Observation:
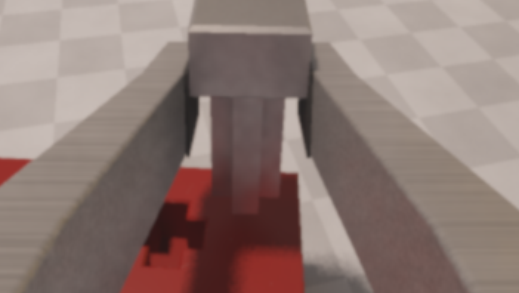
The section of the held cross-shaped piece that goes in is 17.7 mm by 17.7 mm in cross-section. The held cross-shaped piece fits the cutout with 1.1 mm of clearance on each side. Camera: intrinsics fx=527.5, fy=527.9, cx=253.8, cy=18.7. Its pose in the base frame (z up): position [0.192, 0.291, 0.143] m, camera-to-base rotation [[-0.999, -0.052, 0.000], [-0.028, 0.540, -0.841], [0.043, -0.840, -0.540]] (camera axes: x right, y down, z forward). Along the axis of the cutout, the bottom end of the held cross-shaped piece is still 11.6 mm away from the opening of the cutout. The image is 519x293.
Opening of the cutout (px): [167, 231]
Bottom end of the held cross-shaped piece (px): [245, 188]
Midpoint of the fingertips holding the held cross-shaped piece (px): [248, 78]
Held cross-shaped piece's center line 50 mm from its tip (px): [249, 26]
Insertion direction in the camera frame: [-0.04, 0.84, 0.54]
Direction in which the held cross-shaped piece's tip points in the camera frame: [-0.03, 0.88, 0.48]
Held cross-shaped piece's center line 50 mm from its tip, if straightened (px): [253, 35]
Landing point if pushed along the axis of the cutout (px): [243, 216]

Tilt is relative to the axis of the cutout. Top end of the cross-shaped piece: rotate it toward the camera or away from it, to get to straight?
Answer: Toward

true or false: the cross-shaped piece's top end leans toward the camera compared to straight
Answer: false

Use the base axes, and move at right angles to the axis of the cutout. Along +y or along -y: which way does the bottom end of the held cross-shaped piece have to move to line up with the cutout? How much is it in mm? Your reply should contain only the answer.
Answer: +y, 6 mm

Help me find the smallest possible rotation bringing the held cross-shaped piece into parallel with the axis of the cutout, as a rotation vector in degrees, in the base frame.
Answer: [-4, -1, 0]

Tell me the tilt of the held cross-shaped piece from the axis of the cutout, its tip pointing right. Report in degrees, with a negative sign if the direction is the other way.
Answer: 1

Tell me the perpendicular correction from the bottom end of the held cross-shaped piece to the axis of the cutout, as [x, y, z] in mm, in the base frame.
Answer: [20.4, 6.1, 0.0]

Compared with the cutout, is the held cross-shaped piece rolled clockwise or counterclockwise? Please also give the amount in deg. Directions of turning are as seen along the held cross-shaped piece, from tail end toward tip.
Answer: Counterclockwise, 2°

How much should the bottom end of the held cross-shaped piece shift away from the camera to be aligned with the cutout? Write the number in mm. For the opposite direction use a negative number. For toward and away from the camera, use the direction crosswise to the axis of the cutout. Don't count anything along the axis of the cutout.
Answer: -4

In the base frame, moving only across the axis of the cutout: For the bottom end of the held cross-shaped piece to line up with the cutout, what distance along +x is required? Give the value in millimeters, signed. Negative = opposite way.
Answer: 20

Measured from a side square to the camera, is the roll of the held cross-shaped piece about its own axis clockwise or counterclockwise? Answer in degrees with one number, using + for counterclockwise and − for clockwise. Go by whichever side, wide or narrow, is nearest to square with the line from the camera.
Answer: 1

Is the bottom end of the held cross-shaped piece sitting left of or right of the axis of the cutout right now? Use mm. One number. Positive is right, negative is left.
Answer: 21

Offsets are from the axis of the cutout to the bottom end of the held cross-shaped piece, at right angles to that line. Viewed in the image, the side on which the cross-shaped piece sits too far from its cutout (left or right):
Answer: Right
